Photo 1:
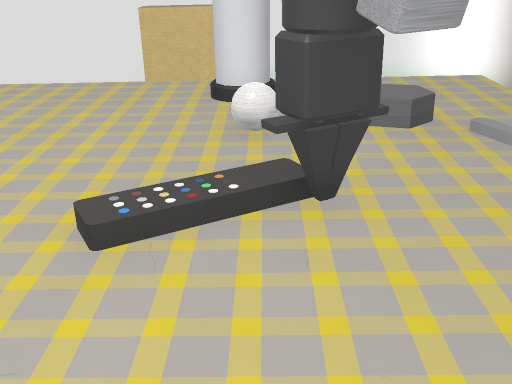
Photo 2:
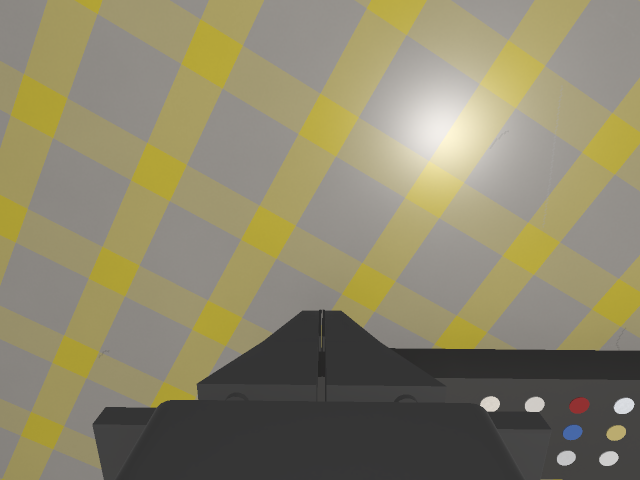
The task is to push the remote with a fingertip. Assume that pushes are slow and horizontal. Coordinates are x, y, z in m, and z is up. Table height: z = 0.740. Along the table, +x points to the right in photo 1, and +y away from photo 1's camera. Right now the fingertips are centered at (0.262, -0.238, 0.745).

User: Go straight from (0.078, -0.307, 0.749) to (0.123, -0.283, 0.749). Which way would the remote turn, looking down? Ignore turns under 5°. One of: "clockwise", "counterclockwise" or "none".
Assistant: none
